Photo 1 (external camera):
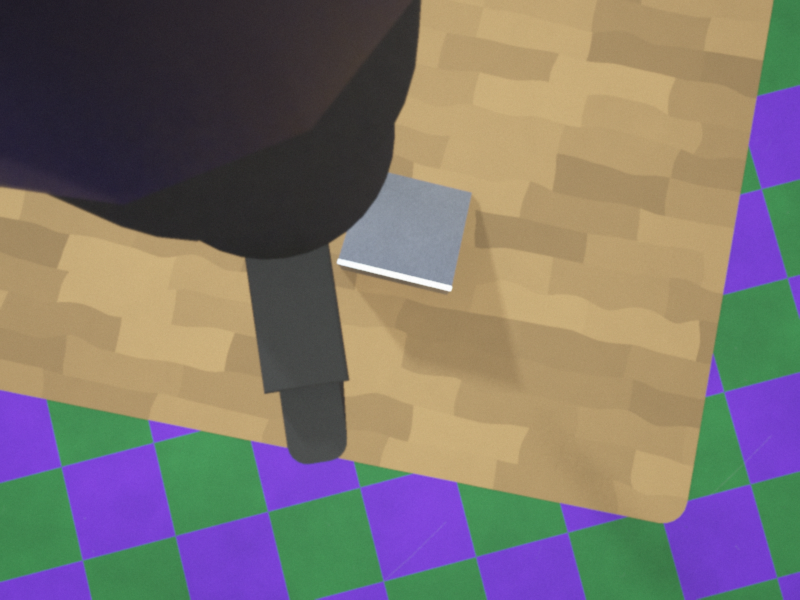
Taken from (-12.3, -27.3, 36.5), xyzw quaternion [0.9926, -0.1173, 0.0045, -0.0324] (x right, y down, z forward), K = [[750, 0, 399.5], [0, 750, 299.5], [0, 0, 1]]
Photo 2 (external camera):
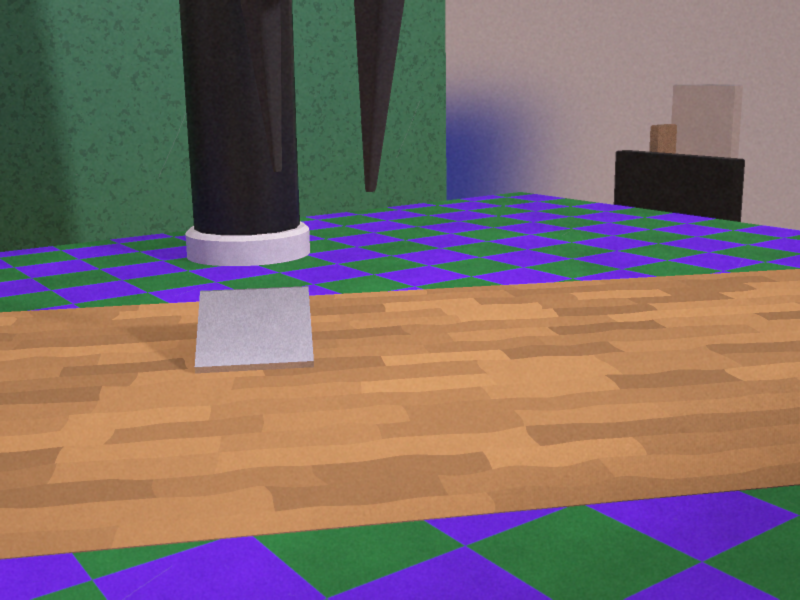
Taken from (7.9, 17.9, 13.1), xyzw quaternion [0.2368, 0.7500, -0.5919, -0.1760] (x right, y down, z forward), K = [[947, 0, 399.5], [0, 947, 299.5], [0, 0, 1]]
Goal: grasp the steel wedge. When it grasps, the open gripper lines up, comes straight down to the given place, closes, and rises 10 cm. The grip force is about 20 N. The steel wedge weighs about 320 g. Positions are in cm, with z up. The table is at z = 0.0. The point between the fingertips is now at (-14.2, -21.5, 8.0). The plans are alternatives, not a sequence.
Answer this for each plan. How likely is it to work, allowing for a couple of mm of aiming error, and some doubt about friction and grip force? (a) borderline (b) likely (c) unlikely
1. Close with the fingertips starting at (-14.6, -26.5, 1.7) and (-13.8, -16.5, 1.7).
c
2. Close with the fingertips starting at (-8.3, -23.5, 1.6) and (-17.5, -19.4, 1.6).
a
